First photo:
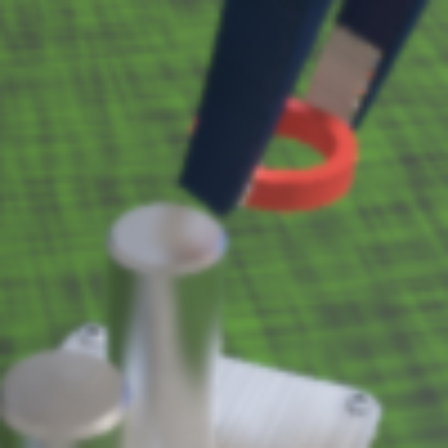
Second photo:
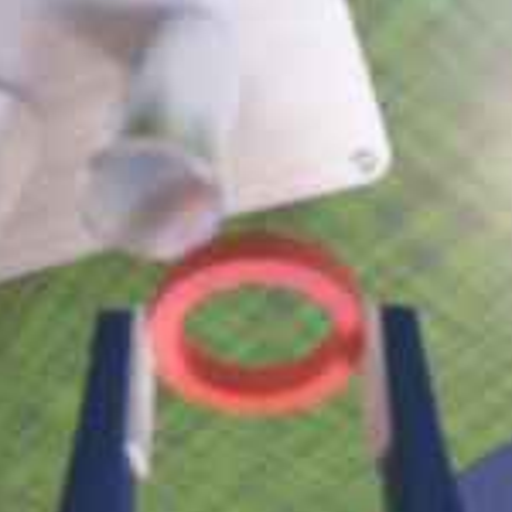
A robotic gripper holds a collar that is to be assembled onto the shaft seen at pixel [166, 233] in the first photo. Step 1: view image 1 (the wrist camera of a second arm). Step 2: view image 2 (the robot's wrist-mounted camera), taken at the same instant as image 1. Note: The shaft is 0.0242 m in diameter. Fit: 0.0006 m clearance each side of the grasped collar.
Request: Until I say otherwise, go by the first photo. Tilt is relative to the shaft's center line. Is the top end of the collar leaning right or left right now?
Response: Right
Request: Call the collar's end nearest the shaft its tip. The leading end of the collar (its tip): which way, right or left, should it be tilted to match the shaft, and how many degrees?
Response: Right, 4°
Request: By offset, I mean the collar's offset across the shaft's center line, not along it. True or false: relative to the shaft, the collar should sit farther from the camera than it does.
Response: False
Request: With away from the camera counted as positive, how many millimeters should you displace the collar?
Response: -7.6 mm
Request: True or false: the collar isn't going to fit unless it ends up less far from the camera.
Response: True
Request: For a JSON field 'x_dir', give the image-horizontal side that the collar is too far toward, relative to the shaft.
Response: right
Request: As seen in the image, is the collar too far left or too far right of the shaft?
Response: Too far right
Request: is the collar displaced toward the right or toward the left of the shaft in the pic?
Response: toward the right
